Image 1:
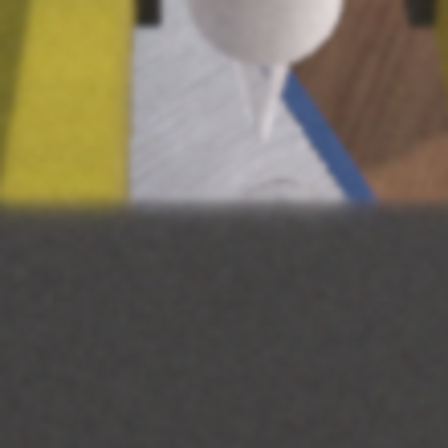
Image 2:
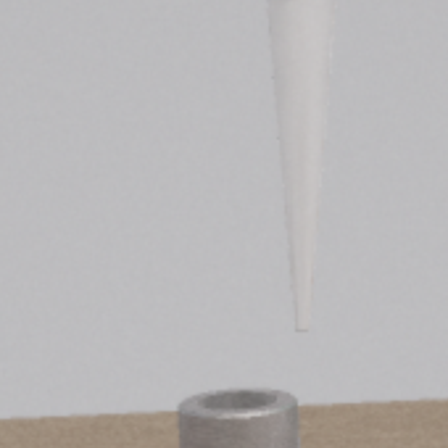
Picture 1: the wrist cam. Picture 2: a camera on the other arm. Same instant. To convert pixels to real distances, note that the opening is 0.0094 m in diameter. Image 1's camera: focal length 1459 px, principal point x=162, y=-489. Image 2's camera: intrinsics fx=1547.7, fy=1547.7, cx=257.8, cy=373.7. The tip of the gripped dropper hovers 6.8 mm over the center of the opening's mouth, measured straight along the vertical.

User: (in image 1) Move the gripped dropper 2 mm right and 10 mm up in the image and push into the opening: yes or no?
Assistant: No. That move goes the wrong way. Swing the gripped dropper's back end 4° down in the image, pivoting on its tip. Move the gripped dropper 2 mm right and 10 mm down in the image. Then guide it straight in.
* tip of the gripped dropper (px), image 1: x=260, y=135
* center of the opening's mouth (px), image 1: x=282, y=243
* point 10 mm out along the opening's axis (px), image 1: x=287, y=224
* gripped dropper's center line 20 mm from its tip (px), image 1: x=261, y=72
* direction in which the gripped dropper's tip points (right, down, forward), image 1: [0.04, 0.66, 0.75]
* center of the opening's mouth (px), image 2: x=237, y=400
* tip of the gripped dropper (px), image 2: x=302, y=329
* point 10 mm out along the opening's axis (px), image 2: x=232, y=315
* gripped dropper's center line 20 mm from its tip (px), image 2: x=301, y=160
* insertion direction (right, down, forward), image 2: [0.05, 0.98, 0.20]
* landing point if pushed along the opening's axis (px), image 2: x=304, y=385
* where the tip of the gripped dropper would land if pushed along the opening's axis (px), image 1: x=258, y=151

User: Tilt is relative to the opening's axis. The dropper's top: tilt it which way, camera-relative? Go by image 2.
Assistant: Toward the camera.

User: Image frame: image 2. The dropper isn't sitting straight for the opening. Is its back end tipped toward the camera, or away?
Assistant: Away
